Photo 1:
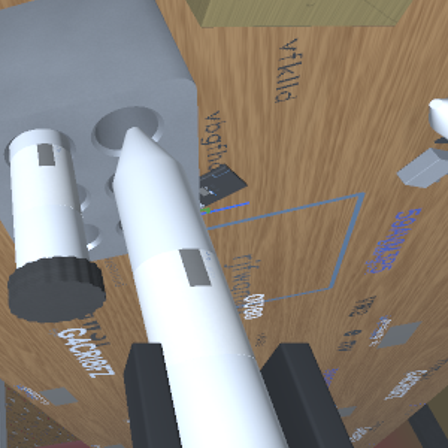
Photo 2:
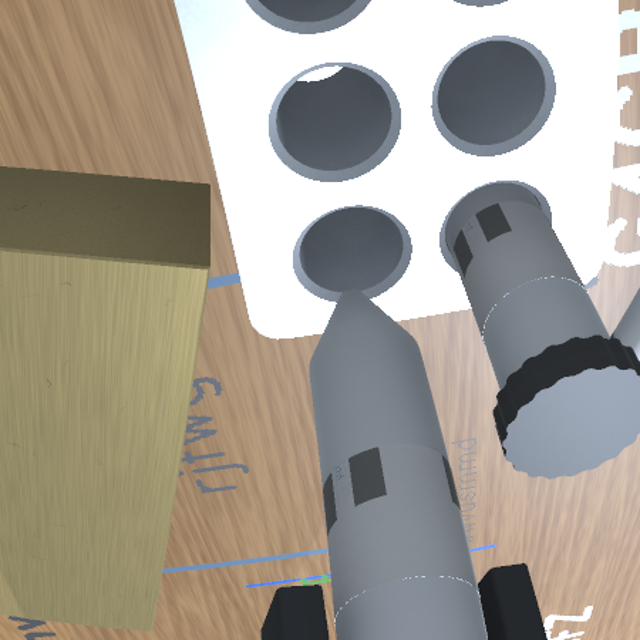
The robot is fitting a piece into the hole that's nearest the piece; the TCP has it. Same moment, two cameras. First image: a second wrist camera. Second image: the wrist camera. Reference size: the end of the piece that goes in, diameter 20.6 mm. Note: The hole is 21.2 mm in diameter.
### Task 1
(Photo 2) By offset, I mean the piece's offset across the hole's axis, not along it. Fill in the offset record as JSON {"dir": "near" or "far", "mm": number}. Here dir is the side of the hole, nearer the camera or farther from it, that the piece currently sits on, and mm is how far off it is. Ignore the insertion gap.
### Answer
{"dir": "far", "mm": 5.9}
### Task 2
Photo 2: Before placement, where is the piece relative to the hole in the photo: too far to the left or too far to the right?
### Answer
It's too far to the left.
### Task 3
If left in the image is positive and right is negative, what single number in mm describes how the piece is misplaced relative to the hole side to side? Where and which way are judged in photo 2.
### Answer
+2.0 mm
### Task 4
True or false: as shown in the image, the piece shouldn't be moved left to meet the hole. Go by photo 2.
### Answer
True
